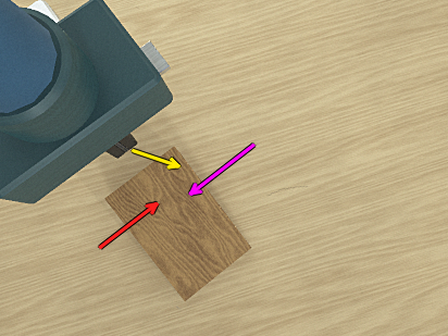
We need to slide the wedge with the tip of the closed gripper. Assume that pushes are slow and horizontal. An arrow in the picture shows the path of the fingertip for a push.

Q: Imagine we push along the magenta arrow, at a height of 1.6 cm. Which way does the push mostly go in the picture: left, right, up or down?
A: left

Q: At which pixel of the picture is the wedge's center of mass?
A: (170, 210)

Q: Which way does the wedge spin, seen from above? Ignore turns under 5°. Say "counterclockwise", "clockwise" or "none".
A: none
